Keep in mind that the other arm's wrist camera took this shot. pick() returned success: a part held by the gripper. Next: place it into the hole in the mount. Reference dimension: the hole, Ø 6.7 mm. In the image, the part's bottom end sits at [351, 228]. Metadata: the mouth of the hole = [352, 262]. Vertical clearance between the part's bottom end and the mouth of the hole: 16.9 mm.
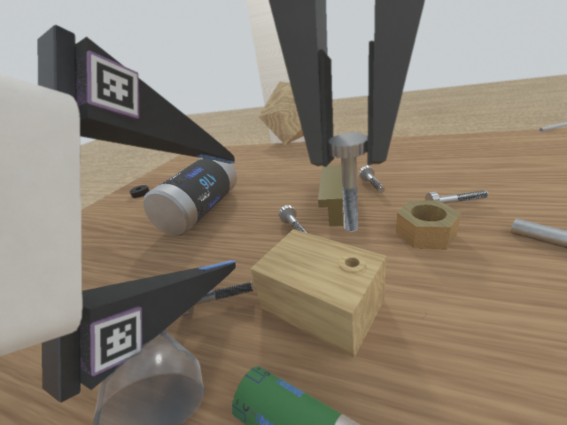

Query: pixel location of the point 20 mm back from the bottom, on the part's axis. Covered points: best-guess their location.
[349, 188]

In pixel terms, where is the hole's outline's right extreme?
[359, 262]

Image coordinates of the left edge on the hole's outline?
[344, 262]

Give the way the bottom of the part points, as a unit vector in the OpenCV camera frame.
[0.16, 0.83, 0.53]

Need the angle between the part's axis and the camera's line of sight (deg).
53°

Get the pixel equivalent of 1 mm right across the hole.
2.2

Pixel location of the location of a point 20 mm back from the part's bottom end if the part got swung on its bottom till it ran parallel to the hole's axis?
[349, 187]

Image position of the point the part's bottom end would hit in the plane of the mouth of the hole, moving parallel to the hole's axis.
[352, 257]

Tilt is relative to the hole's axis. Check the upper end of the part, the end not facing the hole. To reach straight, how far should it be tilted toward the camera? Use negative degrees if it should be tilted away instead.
-2°

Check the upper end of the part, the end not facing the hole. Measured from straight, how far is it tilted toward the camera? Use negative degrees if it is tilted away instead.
2°

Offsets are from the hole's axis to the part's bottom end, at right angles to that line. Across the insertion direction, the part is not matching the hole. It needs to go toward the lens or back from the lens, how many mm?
Toward the lens, 3.5 mm.

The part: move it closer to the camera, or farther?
Closer
